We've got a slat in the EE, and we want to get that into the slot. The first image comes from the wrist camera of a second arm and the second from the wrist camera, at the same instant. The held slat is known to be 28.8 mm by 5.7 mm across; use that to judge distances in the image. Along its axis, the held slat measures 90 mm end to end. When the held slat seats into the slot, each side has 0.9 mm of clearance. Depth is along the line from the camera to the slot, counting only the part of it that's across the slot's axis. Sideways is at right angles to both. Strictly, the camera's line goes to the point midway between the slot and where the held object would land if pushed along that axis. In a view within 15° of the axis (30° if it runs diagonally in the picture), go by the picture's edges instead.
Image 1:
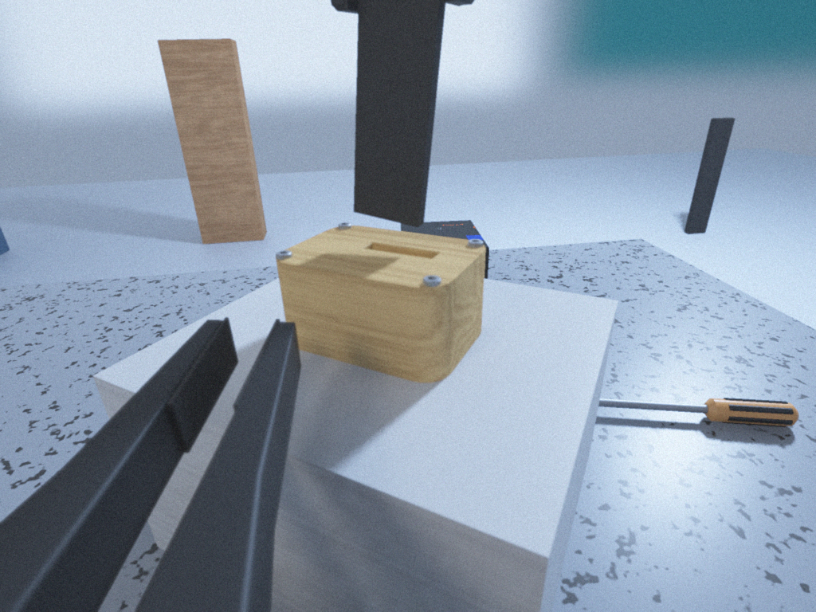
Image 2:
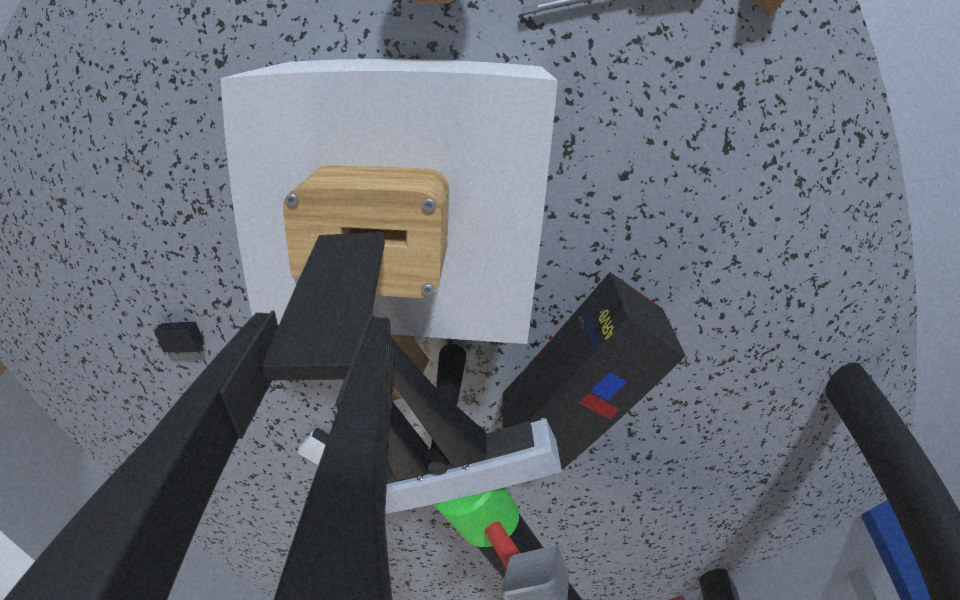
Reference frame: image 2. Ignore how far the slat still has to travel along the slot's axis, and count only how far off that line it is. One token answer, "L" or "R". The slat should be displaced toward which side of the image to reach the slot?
R
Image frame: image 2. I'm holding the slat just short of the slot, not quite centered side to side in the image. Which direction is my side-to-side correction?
Rightward.
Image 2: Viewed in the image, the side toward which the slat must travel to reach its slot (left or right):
Right
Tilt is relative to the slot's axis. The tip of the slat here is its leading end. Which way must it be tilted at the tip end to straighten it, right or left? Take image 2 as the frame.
right
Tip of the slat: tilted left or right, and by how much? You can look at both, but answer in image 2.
Left by 6°
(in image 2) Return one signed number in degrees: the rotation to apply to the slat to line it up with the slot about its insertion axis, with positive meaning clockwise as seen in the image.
3
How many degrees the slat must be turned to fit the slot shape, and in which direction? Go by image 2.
3° clockwise
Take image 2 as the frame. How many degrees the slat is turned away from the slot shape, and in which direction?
3° counterclockwise
